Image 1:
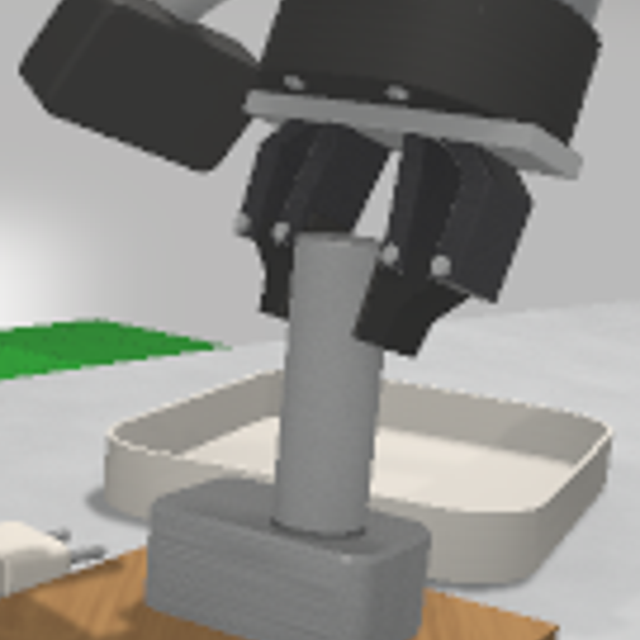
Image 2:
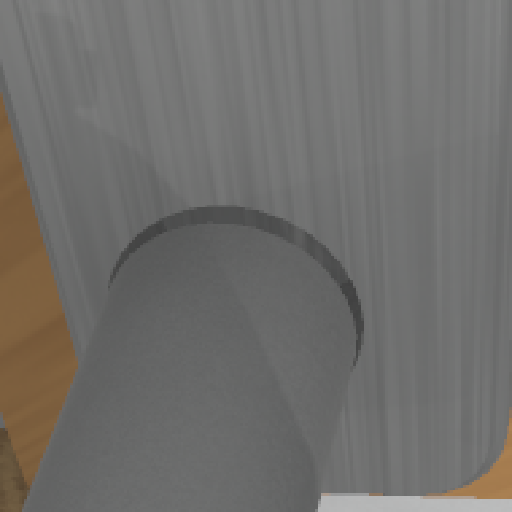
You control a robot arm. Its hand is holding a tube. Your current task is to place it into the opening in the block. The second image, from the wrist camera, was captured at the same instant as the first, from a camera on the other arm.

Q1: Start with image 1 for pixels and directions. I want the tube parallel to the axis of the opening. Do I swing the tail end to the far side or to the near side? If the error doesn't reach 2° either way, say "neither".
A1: neither

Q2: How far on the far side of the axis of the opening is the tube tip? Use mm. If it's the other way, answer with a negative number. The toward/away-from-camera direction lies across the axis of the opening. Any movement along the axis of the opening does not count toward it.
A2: 0.0
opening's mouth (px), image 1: (318, 525)
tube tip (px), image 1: (319, 518)
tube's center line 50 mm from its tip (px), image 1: (338, 319)
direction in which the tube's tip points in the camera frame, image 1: [-0.09, 0.94, 0.34]
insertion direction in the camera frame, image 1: [-0.09, 0.94, 0.34]
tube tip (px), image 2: (228, 337)
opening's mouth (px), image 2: (232, 323)
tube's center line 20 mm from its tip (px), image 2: (178, 492)
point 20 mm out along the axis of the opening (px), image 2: (183, 477)
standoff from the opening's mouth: 1.9 mm
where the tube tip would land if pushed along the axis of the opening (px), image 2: (232, 323)
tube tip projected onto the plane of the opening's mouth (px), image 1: (318, 525)
